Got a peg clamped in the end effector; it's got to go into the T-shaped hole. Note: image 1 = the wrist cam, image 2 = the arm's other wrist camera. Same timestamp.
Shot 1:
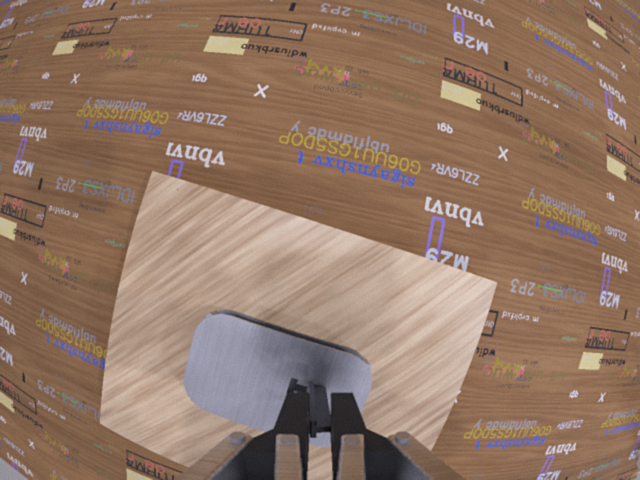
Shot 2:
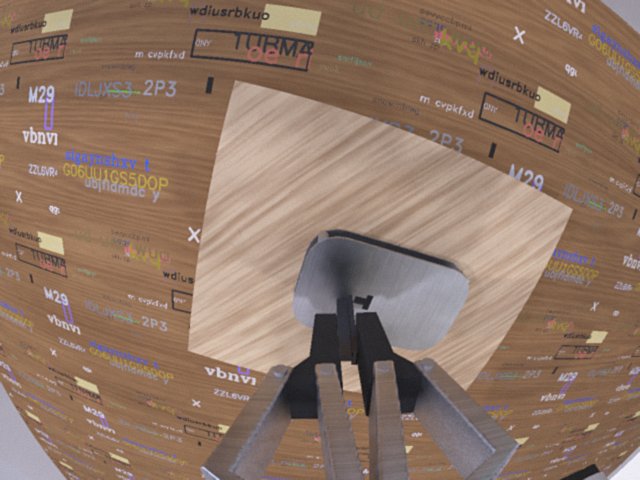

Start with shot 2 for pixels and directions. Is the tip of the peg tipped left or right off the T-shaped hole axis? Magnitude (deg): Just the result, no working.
right, 2°
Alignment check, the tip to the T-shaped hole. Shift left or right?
right
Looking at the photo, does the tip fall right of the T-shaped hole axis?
no
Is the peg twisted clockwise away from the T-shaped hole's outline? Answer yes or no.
No
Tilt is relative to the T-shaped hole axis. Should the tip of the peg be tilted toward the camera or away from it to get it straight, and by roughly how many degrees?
Away from the camera, 2°
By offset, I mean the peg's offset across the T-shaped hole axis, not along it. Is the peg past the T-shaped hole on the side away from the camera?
No
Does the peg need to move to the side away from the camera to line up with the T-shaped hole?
Yes
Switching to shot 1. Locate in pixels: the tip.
[317, 389]
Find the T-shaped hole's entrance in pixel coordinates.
[297, 388]
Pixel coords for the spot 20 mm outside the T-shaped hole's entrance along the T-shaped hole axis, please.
[295, 406]
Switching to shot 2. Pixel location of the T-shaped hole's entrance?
[362, 301]
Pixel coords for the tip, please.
[344, 301]
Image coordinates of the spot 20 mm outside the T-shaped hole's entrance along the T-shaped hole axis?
[367, 325]
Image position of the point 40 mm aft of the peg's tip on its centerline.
[347, 358]
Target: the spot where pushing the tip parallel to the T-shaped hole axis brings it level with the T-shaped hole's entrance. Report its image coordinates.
[344, 300]
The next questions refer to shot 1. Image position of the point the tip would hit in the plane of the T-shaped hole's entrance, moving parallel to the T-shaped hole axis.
[317, 389]
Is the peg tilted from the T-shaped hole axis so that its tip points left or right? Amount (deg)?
left, 1°
